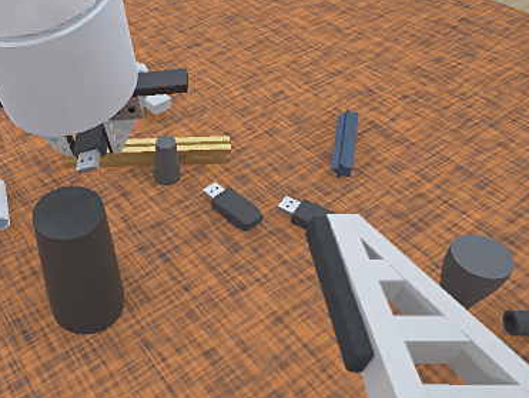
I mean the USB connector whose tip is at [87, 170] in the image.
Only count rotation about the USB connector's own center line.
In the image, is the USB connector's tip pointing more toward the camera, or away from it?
Toward
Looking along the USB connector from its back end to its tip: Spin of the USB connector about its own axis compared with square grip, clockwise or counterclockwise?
Clockwise
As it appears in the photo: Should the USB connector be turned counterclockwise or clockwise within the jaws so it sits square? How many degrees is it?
16° clockwise
